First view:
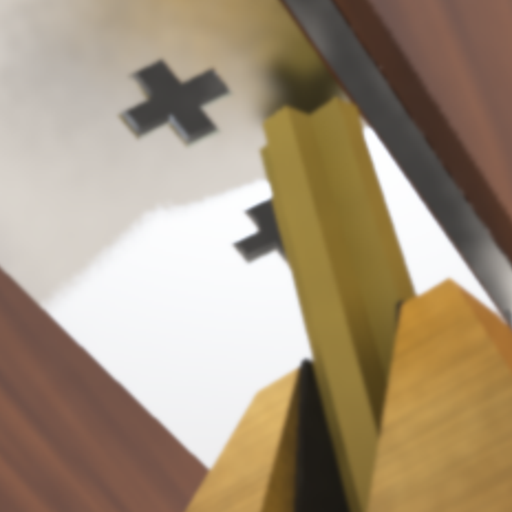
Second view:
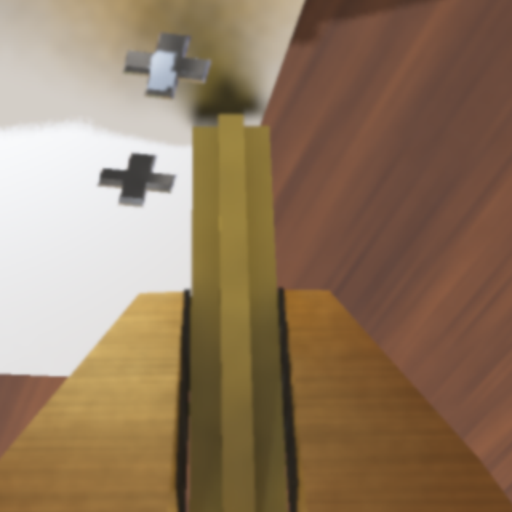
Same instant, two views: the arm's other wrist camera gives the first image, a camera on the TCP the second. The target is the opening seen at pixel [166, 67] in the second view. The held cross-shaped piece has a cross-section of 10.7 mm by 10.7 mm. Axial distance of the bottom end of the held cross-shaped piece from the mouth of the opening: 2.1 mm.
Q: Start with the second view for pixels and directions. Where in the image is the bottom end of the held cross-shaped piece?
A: (230, 130)
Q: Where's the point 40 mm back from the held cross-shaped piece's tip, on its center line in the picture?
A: (236, 452)
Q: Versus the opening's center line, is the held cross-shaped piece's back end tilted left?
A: Yes
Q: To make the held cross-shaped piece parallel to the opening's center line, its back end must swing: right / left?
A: Right
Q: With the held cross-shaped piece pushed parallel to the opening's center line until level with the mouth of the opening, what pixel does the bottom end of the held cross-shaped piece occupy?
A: (229, 120)
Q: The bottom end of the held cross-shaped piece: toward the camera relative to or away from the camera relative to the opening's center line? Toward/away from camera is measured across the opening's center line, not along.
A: Away
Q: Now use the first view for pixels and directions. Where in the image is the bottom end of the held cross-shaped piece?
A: (307, 126)
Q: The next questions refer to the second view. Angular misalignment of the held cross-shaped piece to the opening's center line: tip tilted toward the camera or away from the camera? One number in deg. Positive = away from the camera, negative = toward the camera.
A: -20.3
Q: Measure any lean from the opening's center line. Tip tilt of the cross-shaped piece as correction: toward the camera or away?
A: As correction, the tip should be tilted 20.3° away from the camera.
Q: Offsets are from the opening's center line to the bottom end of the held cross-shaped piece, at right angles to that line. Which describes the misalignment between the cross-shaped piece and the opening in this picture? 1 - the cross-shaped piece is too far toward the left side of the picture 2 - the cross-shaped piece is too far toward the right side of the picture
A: 2
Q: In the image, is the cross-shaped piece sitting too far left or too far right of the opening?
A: Right
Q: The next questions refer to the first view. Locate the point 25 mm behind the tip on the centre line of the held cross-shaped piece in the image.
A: (374, 362)
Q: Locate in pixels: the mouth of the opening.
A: (175, 104)
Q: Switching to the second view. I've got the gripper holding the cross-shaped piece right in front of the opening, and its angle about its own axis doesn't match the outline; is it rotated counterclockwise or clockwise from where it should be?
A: It's rotated 14.5° counterclockwise from where it should be.
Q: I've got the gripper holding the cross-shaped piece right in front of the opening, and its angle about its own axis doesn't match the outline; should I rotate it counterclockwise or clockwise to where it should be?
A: Rotate it 14.5° clockwise.
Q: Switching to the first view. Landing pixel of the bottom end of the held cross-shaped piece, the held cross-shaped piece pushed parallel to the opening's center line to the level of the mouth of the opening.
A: (305, 113)
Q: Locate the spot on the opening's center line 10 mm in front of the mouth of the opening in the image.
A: (172, 172)
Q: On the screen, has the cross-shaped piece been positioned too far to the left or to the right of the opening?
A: It has been positioned too far to the right.
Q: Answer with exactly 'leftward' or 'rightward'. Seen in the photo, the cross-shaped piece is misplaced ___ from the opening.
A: rightward
